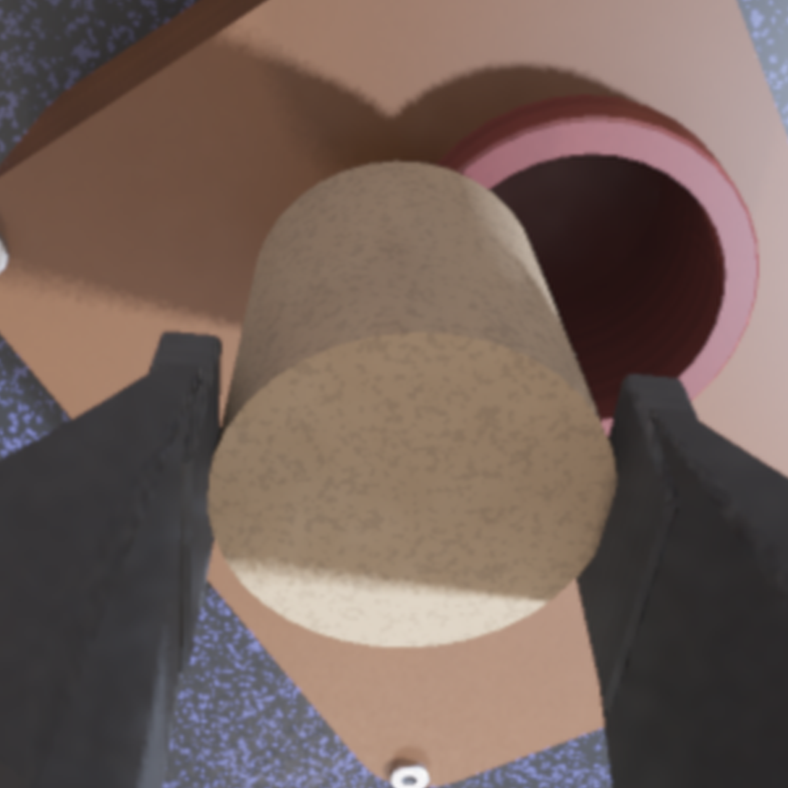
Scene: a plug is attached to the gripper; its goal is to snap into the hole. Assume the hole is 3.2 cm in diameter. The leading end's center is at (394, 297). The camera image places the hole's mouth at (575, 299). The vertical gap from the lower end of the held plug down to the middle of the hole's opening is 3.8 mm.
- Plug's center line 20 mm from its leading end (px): (402, 406)
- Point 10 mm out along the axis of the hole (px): (588, 342)
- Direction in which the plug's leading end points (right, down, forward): [0.00, -0.65, 0.76]
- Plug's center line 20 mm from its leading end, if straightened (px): (396, 390)
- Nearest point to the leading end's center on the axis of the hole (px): (579, 315)
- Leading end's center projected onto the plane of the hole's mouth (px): (393, 282)
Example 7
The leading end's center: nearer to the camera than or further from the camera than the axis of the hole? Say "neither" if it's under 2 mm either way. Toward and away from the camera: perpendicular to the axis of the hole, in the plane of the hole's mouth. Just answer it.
Nearer
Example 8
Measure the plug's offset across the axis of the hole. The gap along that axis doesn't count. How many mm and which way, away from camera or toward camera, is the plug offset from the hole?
6.2 mm toward the camera.
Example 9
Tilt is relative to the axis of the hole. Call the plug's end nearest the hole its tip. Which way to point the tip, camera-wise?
Away from the camera.
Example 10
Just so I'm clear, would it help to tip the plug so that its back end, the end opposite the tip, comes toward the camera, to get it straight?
Yes
